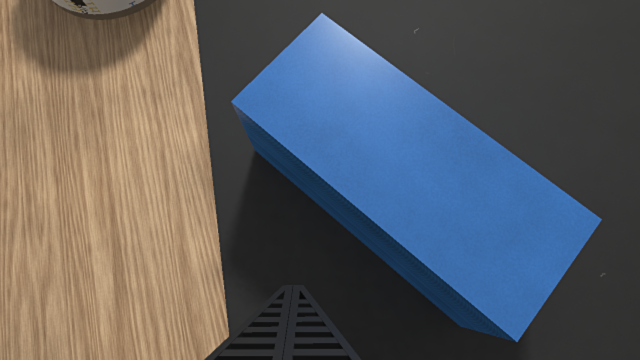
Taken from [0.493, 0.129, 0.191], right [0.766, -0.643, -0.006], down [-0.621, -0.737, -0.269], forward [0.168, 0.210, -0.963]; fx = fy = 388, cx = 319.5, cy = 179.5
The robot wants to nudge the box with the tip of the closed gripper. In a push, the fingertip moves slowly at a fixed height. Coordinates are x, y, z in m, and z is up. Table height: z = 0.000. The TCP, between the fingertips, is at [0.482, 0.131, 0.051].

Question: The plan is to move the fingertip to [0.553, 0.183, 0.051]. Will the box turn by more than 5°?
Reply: Yes.
